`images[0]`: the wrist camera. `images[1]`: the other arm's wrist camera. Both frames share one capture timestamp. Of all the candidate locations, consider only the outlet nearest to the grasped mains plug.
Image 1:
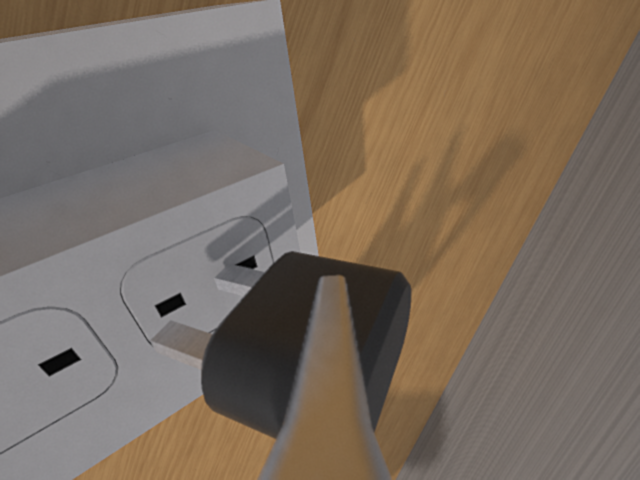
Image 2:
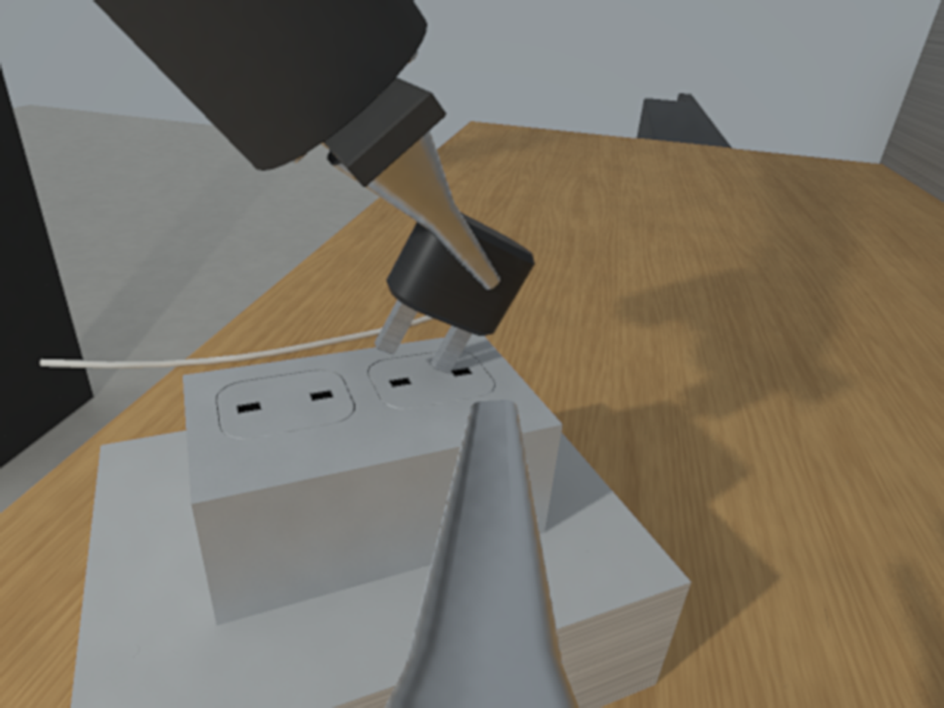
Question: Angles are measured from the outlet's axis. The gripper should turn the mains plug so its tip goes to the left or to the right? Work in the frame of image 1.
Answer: So the tip goes to the right.
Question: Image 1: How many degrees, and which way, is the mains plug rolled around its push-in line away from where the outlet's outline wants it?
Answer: 2° clockwise.
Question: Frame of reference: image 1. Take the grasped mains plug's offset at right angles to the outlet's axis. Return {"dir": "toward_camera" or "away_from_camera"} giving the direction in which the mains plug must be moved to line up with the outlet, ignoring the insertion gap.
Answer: {"dir": "away_from_camera"}
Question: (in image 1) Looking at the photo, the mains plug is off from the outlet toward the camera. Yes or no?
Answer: Yes
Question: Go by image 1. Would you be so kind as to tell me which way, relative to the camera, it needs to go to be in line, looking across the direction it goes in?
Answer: Away from the camera
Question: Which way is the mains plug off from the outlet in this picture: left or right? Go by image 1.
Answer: left
